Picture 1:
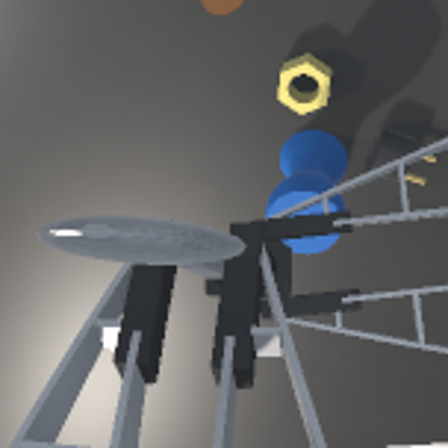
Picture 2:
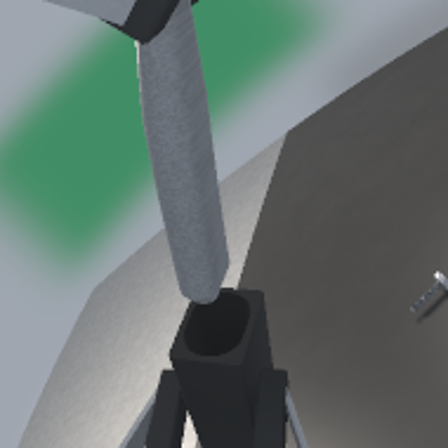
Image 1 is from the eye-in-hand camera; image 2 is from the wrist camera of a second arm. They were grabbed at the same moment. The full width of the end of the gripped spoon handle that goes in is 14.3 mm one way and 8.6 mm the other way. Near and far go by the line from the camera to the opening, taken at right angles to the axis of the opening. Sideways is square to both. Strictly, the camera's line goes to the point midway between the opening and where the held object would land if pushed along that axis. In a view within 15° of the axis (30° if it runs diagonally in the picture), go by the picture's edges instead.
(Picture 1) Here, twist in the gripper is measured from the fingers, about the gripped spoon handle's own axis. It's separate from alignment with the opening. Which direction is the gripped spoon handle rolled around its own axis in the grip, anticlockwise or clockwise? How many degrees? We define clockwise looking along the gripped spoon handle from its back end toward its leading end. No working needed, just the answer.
0 degrees

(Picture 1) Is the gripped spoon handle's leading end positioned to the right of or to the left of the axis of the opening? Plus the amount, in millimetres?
Right, 2 mm

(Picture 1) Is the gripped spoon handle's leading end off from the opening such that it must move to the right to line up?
No

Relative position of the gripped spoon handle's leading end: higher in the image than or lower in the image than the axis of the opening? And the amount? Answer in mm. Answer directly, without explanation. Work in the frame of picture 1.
Higher, 1 mm

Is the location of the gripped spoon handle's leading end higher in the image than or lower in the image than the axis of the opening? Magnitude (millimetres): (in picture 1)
Higher, 1 mm

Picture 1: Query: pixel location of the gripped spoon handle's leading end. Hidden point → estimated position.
[245, 264]

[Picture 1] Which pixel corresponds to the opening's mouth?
[243, 267]

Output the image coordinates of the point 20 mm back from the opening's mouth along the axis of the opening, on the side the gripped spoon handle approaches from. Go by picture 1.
[233, 266]

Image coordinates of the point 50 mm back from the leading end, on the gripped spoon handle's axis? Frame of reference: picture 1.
[213, 257]

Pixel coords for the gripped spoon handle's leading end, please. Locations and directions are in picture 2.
[208, 289]

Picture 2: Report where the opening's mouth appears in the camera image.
[217, 322]

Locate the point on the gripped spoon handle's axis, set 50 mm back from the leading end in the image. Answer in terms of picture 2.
[168, 57]

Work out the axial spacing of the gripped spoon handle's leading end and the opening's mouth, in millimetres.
13 mm

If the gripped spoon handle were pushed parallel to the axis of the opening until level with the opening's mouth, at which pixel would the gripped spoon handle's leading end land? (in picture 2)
[217, 331]

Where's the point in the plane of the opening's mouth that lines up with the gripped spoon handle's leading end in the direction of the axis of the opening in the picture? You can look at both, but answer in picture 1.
[251, 265]
